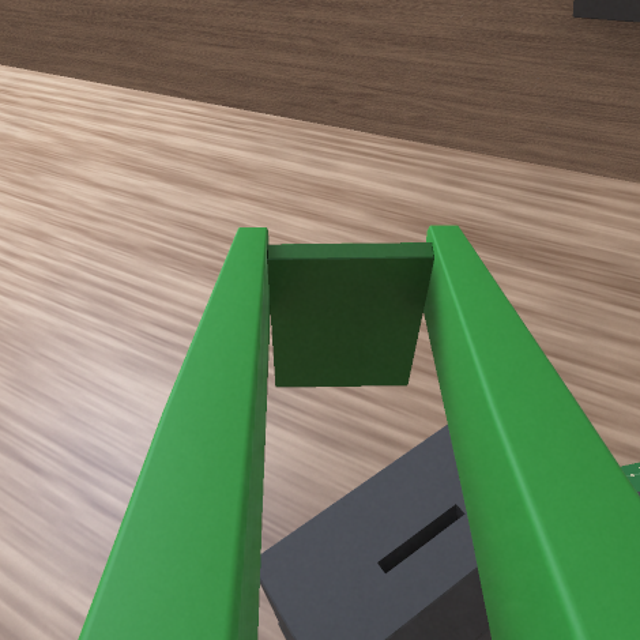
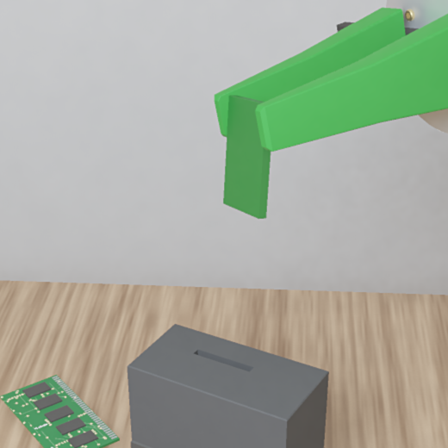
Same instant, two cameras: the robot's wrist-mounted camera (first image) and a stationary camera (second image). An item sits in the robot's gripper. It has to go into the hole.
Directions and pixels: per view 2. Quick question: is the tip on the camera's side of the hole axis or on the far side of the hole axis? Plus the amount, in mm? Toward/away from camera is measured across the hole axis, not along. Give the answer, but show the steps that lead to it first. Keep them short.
View 2: tip at [244, 211], hole at [223, 360]
View 1: tip at [341, 379], hole at [421, 537]
Let g be the gap along the axis, d the offset away from view 2's camera, and s the offset to the right in view 2
s ≈ 8.7 mm
In view 2 it looks 61.0 mm out along the axis: 0.82 g + 0.57 d - 0.01 s = 61.0
In view 1 it looks -11.8 mm across the axis (right is positive): 0.86 d - 0.52 s = -11.8
Solving: g = 80.4 mm, d = -8.5 mm
So: Camera's side, 8.5 mm
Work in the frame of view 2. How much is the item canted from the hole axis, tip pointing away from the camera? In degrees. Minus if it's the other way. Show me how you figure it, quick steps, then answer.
If it were straight, the item would be seen about 64° from end-on
It's seen about 77° from end-on
Its rear end leans 77 - 64 = 13° away from the camera, so its tip points towards the camera
So: -13
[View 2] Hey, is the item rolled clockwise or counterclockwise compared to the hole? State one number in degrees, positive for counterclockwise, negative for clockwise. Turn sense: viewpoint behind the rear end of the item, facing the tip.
-32
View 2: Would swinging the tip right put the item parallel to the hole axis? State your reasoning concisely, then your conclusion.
Tip at [244, 211]
30 mm back along its center line: [248, 137]
If it were straight, that would be at [244, 142]
The difference has a component of 4.0 px right
At about 2.54 px/mm, that's 4.0 / 2.54 = 1.6 mm
Its rear end leans asin(1.6 / 30) = 3° that way, so its tip points left
So: Yes
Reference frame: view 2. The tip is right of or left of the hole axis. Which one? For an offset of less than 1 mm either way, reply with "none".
Right
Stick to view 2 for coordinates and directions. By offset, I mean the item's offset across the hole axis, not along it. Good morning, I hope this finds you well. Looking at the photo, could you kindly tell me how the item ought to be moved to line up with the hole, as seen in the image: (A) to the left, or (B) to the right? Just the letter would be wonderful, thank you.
A
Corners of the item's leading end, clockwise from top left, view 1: [275, 373], [406, 371], [407, 386], [275, 388]
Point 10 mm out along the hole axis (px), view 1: [418, 520]
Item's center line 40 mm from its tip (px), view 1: [349, 267]
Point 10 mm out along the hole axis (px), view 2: [223, 342]
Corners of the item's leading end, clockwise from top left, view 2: [223, 203], [230, 203], [266, 218], [258, 219]
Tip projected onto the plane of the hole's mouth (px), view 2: [242, 371]
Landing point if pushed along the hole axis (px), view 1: [382, 553]
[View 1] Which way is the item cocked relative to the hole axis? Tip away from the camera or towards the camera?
Away
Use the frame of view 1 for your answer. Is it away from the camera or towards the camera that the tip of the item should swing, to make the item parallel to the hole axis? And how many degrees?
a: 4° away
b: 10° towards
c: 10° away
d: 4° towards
b
